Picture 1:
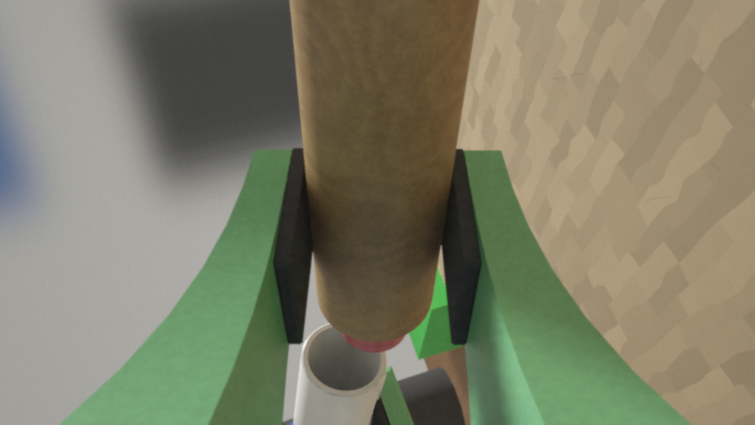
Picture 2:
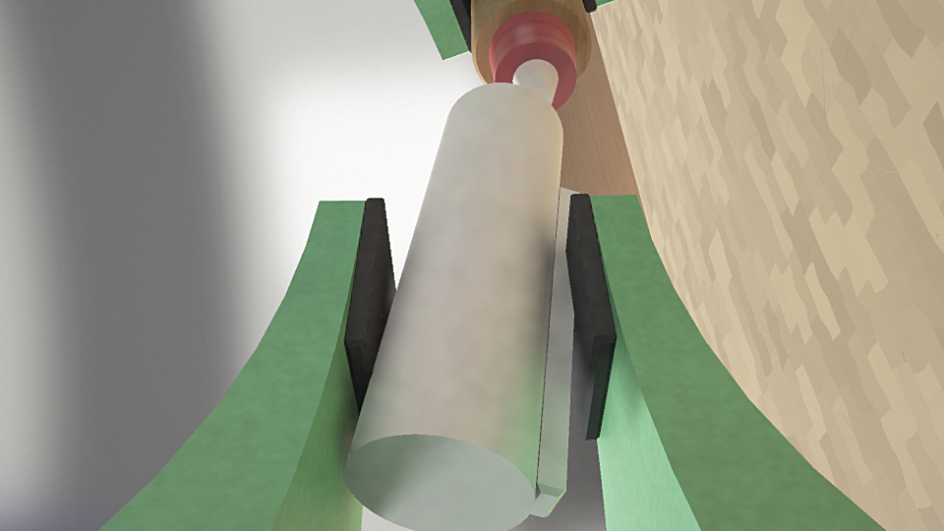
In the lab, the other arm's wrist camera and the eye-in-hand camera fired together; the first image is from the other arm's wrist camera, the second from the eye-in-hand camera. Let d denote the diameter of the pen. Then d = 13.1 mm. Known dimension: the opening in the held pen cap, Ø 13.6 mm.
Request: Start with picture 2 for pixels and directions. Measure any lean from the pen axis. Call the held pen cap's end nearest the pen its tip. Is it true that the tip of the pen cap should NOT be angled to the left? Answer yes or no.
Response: no

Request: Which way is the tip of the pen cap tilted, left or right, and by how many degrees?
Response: Right, 8 degrees

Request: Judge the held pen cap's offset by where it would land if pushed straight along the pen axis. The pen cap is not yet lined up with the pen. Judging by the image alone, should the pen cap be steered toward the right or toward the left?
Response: Toward the right

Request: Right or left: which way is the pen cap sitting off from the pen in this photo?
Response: left

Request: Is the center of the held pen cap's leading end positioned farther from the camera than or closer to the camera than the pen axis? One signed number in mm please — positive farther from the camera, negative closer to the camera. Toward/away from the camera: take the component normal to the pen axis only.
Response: +0.9

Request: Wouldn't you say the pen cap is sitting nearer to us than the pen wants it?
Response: No
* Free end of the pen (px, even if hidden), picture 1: (373, 338)
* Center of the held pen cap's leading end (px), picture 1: (344, 356)
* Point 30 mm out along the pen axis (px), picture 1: (371, 412)
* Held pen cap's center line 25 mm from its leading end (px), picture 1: (331, 419)
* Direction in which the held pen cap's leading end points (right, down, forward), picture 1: [0.15, -0.70, -0.69]
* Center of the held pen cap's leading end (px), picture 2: (503, 134)
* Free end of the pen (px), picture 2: (538, 100)
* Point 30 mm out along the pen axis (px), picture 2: (557, 243)
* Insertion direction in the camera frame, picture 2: [-0.01, -0.69, 0.73]
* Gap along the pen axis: 6.1 mm
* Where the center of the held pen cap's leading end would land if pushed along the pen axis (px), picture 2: (502, 110)
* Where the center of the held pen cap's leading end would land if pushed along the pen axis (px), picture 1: (343, 339)

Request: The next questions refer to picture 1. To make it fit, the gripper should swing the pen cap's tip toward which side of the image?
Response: Left
